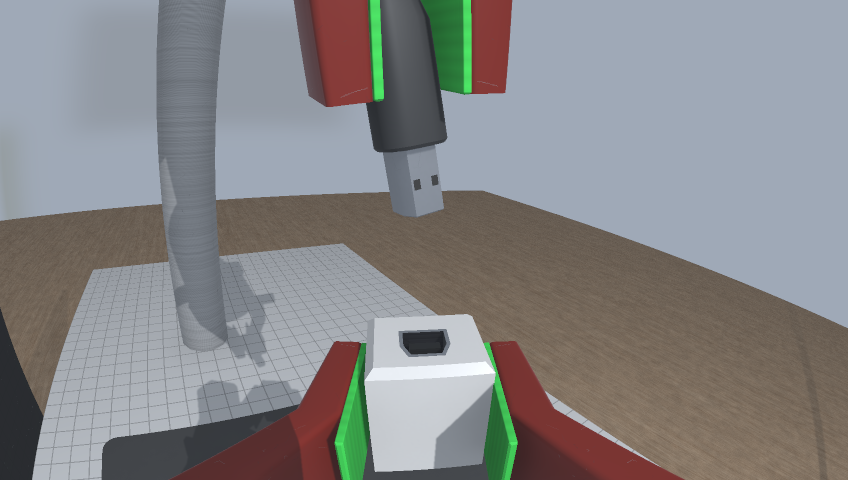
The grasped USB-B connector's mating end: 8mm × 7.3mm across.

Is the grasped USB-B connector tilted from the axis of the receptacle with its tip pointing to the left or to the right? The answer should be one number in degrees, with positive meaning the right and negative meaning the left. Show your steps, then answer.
Tip at [420, 210]
30 mm back along its center line: [395, 46]
If it were straight, that would be at [421, 44]
The difference has a component of 26.2 px to the left
At about 5.79 px/mm, that's 26.2 / 5.79 = 4.5 mm
Its tail end leans asin(4.5 / 30) = 9° that way, so its tip points to the right
Final answer: 9
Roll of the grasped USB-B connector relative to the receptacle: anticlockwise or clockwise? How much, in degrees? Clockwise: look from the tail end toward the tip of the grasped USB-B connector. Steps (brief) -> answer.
Across its tip, its midline runs from [401, 216] to [439, 204]
Matched to the receptacle, that would run from [399, 213] to [442, 206]
So it's rolled about 24° anticlockwise
Final answer: anticlockwise, 24°
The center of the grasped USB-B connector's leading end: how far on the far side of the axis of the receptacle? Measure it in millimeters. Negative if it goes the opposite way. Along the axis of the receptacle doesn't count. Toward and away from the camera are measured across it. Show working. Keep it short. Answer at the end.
Tip at [420, 210], receptacle at [424, 342]
Gap along the axis ≈ 26.9 mm
Pushed straight in, it lands at [420, 335]
Its miss has a component of 7.6 px further from the camera
Scale that way ≈ 2.63 px/mm
Offset = 7.6 / 2.63 = 2.9 mm
Final answer: 2.9
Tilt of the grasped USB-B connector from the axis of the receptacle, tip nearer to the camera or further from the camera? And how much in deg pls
further, 2°
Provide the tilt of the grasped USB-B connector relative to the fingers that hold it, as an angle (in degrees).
10°
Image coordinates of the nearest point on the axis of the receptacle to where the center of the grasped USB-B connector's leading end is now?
[425, 214]
